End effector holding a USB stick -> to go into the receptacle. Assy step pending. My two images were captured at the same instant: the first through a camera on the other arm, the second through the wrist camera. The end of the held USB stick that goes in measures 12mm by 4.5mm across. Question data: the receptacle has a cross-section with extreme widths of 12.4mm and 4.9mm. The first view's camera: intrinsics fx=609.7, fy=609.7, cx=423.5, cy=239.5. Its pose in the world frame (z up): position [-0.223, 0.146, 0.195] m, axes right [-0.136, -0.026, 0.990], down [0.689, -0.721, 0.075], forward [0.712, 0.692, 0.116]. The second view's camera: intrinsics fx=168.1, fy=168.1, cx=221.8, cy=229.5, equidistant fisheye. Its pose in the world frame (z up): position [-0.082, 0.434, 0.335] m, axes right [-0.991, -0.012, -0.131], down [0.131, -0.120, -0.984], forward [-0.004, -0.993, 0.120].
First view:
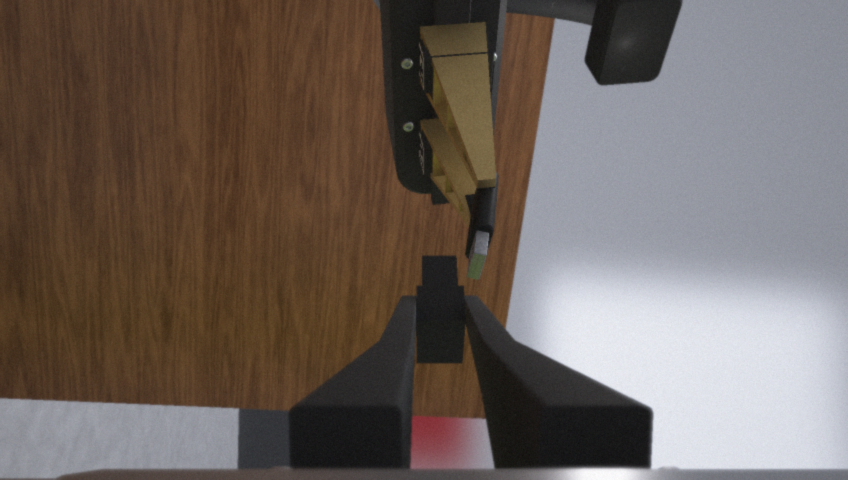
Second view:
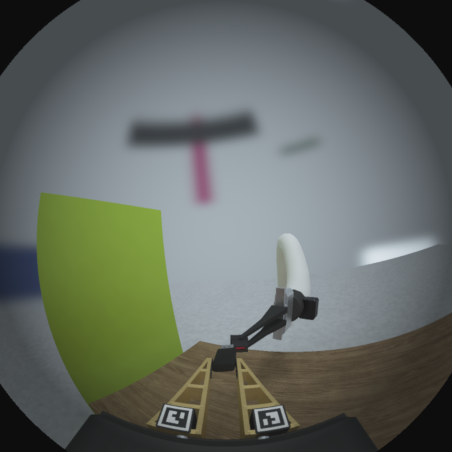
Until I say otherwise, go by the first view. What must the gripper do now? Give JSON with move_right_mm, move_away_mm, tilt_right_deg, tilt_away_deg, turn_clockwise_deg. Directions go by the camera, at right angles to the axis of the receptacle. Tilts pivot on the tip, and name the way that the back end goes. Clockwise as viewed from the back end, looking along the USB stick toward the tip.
{"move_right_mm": -12.1, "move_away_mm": -15.2, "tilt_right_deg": -8, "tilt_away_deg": -6, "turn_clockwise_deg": 9}
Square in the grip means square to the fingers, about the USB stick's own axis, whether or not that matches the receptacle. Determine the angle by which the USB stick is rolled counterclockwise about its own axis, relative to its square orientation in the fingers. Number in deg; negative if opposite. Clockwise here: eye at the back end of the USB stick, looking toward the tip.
+9
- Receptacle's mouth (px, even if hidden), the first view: (438, 274)
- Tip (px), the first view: (476, 266)
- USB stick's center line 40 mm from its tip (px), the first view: (484, 196)
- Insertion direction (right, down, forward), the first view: [0.00, 0.72, -0.70]
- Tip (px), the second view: (227, 346)
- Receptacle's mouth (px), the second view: (240, 349)
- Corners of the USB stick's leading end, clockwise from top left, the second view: (221, 345), (233, 344), (233, 348), (222, 349)
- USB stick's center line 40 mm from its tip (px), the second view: (223, 364)
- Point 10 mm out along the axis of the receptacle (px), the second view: (241, 353)
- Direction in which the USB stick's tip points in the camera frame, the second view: [0.11, 0.29, 0.95]
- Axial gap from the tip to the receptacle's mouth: 15.6 mm
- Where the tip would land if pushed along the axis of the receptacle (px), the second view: (227, 339)
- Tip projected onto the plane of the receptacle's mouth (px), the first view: (479, 303)
